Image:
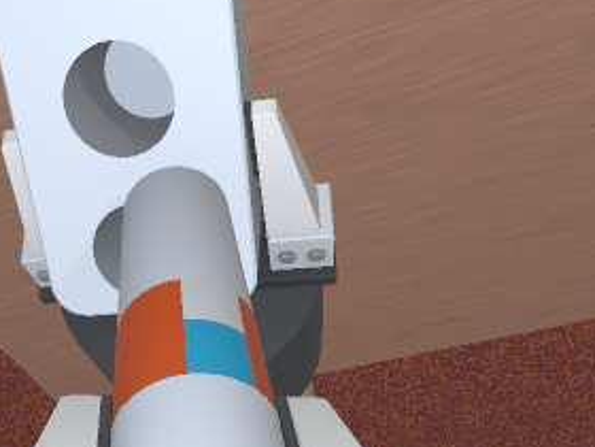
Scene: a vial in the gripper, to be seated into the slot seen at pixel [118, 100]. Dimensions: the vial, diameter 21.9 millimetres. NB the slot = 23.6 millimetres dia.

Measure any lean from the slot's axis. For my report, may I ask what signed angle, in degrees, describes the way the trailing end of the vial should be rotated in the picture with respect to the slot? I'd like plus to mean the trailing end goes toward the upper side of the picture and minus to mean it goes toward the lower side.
+6.4°
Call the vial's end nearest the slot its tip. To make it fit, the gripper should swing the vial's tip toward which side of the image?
Right
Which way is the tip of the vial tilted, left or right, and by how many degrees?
Left, 9.6 degrees
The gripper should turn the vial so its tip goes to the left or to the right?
So the tip goes to the right.
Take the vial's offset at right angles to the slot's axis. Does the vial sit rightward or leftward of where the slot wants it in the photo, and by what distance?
Rightward, 13.1 mm
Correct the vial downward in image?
No
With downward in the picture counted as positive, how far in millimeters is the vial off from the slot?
+21.2 mm
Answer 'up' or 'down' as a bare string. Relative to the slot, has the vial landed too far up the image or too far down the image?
down
